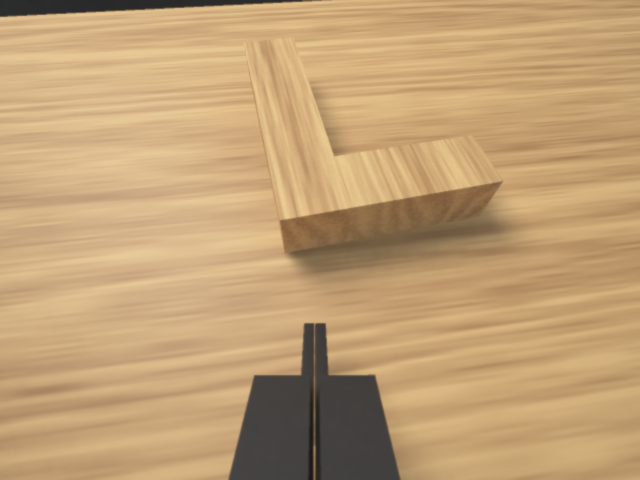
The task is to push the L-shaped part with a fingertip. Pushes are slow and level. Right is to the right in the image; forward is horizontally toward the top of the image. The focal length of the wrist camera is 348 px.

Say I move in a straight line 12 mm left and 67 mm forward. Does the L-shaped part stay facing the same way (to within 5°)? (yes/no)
no
